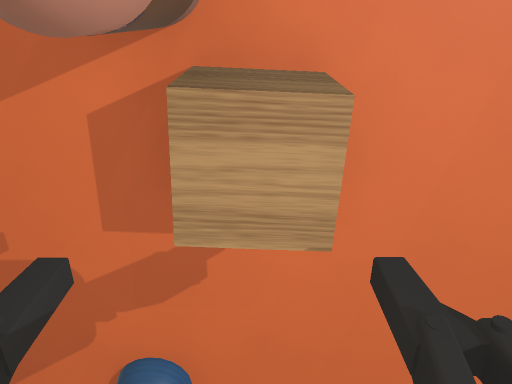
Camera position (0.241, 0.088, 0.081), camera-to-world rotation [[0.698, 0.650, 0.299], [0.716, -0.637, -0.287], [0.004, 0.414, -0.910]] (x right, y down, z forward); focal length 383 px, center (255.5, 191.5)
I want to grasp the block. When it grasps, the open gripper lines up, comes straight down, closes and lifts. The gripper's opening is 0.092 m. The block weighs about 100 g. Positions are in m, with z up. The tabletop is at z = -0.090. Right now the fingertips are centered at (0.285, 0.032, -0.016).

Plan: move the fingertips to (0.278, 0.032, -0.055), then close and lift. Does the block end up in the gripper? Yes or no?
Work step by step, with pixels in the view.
Open fingertips: (98, 202) and (332, 202)
Their height above the table: 0.035 m
Way in: clear.
The fingers overlap it by 0.019 m from their tips.
Width at the pads: 0.058 m
Once gripped, the pads press on it about 5° from head-on.
Weight: about 100 g
Center of mass: (256, 151), 0.018 m horizontally from the middle of where it's gripped
The pads can hold that.
Answer: Yes
